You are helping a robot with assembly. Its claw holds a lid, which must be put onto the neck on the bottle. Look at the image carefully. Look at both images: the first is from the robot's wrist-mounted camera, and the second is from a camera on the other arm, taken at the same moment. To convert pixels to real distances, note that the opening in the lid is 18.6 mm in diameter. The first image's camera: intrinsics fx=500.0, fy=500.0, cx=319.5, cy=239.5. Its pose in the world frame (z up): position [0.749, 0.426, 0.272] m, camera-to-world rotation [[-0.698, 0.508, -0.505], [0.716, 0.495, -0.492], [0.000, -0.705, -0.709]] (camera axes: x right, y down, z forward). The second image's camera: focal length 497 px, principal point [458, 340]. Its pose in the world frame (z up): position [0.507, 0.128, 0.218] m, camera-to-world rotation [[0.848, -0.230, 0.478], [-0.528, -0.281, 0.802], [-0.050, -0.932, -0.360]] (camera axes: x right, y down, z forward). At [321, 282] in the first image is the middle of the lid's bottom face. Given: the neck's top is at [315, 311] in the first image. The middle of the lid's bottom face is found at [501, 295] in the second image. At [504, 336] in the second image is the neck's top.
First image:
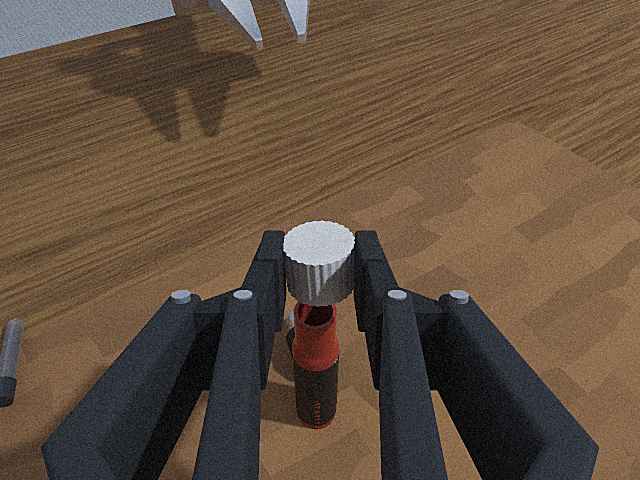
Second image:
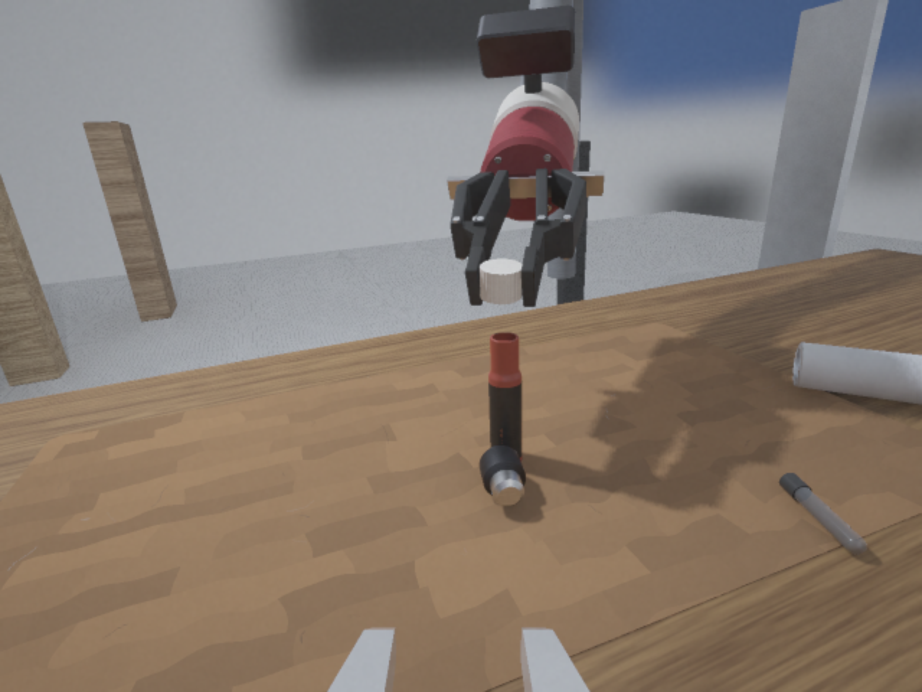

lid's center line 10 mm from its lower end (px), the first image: [319, 259]
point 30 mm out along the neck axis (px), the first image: [314, 258]
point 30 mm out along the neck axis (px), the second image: [503, 286]
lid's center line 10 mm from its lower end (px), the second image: [501, 279]
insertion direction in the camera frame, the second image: [0.05, 0.93, 0.36]
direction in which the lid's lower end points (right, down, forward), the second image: [0.03, 0.87, 0.49]
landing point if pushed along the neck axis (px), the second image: [501, 333]
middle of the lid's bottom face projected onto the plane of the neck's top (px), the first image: [321, 321]
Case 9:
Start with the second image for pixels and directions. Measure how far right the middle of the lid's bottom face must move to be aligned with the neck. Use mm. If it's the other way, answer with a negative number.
+1.4
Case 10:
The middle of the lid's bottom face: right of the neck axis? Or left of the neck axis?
left
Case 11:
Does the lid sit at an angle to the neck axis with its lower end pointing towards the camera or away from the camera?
away
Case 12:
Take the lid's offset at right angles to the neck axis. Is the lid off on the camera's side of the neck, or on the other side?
the other side
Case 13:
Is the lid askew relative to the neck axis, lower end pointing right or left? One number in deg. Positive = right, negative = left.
-2
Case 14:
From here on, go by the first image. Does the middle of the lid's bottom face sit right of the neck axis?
yes
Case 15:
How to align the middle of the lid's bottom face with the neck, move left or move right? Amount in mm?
2.2 mm left
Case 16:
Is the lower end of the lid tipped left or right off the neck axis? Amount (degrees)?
3° right
